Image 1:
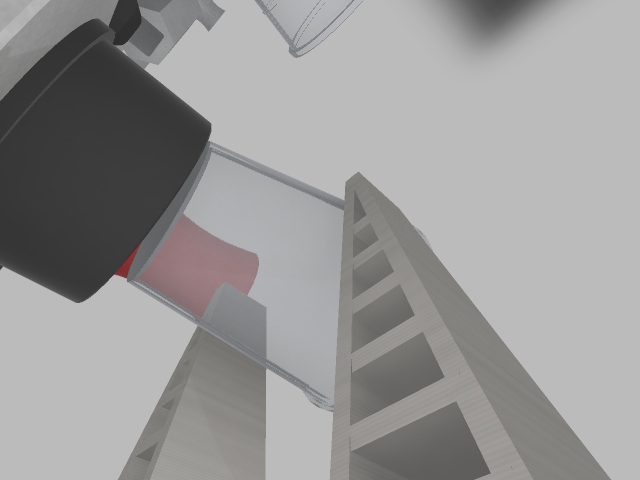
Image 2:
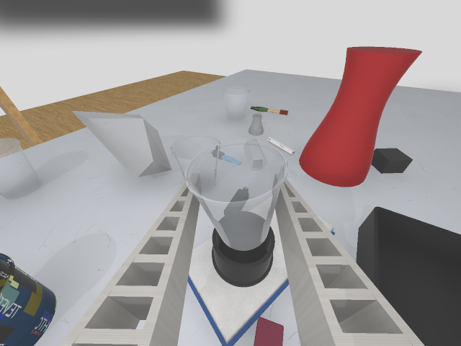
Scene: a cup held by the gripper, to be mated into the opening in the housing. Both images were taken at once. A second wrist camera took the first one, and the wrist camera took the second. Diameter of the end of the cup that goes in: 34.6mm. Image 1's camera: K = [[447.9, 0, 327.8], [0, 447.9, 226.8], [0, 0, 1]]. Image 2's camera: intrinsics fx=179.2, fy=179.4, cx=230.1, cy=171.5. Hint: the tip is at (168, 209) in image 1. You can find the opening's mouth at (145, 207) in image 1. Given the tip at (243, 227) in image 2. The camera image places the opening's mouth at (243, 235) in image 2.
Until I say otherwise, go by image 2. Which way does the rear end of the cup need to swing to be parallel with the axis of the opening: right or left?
right
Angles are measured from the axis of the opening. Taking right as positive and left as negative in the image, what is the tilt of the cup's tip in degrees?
7°
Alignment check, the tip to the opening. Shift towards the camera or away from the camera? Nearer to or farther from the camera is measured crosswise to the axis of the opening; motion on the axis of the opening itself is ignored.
towards
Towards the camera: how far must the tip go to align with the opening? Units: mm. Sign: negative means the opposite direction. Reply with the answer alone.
4.0
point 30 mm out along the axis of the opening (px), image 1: (258, 280)
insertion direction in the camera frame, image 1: [-0.70, -0.55, -0.45]
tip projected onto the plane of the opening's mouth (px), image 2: (243, 230)
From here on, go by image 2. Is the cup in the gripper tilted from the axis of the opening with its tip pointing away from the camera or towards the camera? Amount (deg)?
0°
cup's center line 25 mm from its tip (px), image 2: (240, 203)
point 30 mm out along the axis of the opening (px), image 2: (245, 208)
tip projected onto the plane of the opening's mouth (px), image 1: (150, 197)
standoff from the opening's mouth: 4.3 mm
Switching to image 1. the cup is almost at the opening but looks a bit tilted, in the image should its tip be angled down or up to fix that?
its tip should be angled up.
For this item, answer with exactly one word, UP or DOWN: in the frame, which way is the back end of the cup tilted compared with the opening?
UP
